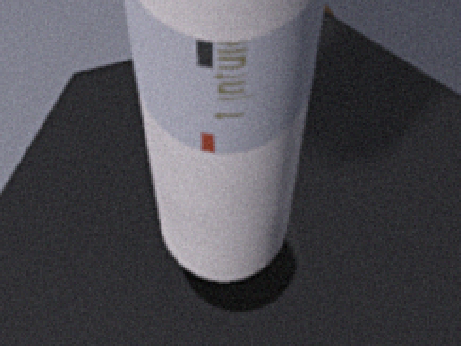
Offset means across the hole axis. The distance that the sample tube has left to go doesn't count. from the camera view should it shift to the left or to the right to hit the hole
to the right
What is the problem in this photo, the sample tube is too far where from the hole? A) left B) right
A
